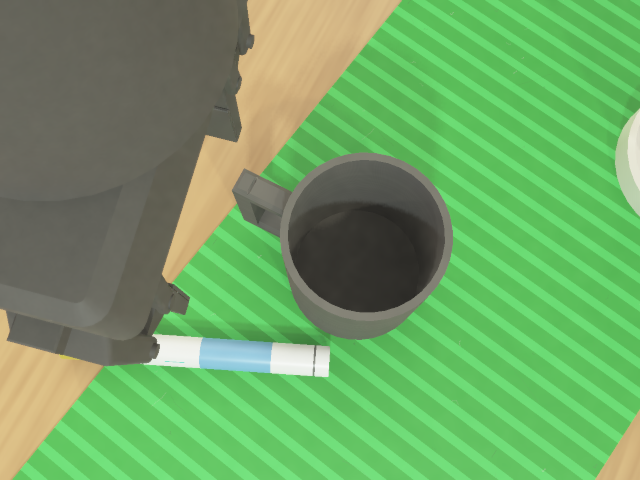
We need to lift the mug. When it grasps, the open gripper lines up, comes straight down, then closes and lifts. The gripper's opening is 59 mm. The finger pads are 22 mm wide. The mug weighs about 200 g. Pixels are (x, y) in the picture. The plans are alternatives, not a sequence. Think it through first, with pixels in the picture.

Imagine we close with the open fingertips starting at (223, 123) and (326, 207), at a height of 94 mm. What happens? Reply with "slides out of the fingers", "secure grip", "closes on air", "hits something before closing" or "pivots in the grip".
Way in: clear.
Between the pads: nothing. They close 7 mm short of it.
Answer: closes on air

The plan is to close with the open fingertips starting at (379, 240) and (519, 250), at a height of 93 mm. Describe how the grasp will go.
Way in: clear.
Between the pads: nothing. They close 6 mm short of it.
Answer: The fingers miss it, and close on air.

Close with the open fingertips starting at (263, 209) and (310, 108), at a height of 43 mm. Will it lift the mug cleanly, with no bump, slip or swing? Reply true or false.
Way in: a finger hits the mug at (278, 201).
Answer: false

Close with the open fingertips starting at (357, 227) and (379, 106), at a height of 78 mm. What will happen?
Way in: clear.
The fingers overlap it by 10 mm from their tips.
Width at the pads: 6 mm
Once gripped, the pads press on it about 10° from head-on.
Weight: about 200 g
Center of mass: (349, 252), 33 mm horizontally from the middle of where it's gripped
The pads can hold that.
Answer: It's held firmly, and lifts cleanly.

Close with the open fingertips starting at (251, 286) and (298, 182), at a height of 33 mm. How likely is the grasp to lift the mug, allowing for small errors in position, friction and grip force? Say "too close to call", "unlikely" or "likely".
Way in: clear.
The fingers overlap it by 55 mm from their tips.
Width at the pads: 28 mm
Once gripped, the pads press on it head-on.
Weight: about 200 g
Center of mass: (349, 252), 35 mm horizontally from the middle of where it's gripped
The pads can hold that.
Answer: likely

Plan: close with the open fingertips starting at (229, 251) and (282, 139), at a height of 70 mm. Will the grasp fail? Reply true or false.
Way in: clear.
The fingers overlap it by 6 mm from their tips.
Width at the pads: 12 mm
Once gripped, the pads press on it head-on.
Weight: about 200 g
Center of mass: (349, 252), 50 mm horizontally from the middle of where it's gripped
The pads can hold that.
Answer: false

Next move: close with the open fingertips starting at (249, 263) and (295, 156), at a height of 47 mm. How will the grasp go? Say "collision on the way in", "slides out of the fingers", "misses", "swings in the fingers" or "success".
Way in: clear.
The fingers overlap it by 29 mm from their tips.
Width at the pads: 17 mm
Once gripped, the pads press on it head-on.
Weight: about 200 g
Center of mass: (349, 252), 46 mm horizontally from the middle of where it's gripped
The pads can hold that.
Answer: success

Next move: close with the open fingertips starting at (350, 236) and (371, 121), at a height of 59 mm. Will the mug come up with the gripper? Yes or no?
Way in: clear.
The fingers overlap it by 29 mm from their tips.
Width at the pads: 7 mm
Once gripped, the pads press on it about 5° from head-on.
Weight: about 200 g
Center of mass: (349, 252), 32 mm horizontally from the middle of where it's gripped
The pads can hold that.
Answer: Yes
